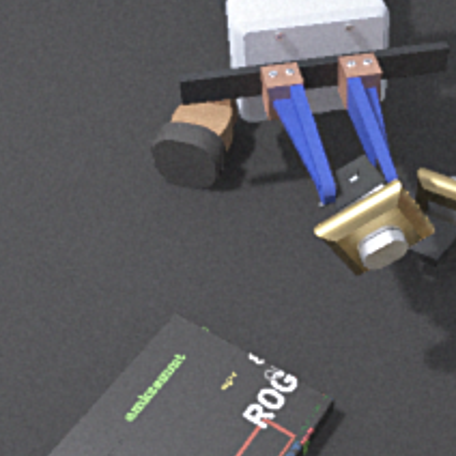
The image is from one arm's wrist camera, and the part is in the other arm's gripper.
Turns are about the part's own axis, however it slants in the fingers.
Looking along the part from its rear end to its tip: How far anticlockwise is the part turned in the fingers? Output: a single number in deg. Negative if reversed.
-30
